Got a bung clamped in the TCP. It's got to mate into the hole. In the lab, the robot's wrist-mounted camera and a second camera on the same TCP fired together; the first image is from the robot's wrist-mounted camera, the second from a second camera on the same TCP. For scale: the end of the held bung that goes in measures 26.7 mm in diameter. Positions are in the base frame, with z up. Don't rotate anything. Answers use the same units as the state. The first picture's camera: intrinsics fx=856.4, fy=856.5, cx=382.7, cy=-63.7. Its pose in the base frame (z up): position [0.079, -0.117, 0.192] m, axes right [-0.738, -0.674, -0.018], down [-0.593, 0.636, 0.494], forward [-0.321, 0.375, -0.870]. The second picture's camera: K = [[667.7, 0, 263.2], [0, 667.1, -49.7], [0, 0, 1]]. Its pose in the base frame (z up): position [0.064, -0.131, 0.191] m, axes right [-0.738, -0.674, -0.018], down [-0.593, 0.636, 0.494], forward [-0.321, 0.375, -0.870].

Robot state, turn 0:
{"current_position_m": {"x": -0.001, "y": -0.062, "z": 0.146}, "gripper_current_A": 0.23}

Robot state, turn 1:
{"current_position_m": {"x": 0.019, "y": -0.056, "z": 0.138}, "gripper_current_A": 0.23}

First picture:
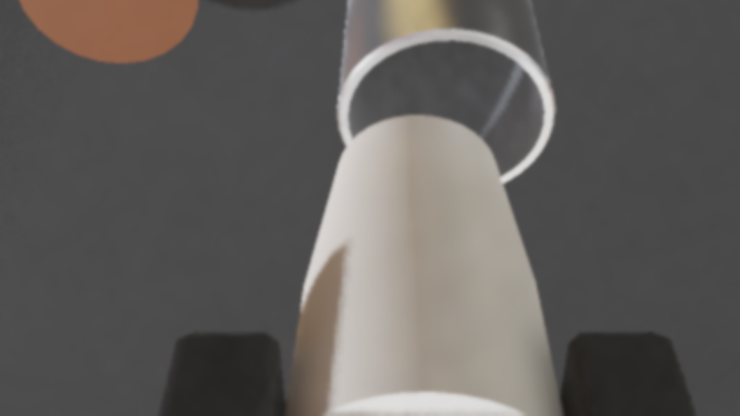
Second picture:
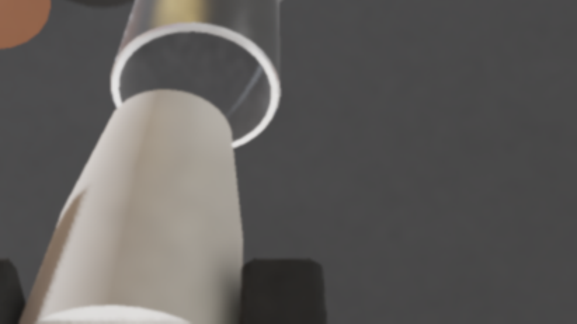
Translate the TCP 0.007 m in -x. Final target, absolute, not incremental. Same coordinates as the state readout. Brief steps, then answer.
Now at {"x": 0.019, "y": -0.056, "z": 0.138}
Move by {"x": -0.007, "y": 0.000, "z": 0.000}
x: 0.019 - 0.007 = 0.012
y: -0.056 + 0.000 = -0.056
z: 0.138 + 0.000 = 0.138
So: {"x": 0.012, "y": -0.056, "z": 0.138}
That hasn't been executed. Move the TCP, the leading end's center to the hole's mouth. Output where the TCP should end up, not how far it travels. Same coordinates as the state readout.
{"x": 0.019, "y": -0.062, "z": 0.132}
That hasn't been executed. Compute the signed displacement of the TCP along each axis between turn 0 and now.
{"x": 0.020, "y": 0.006, "z": -0.008}
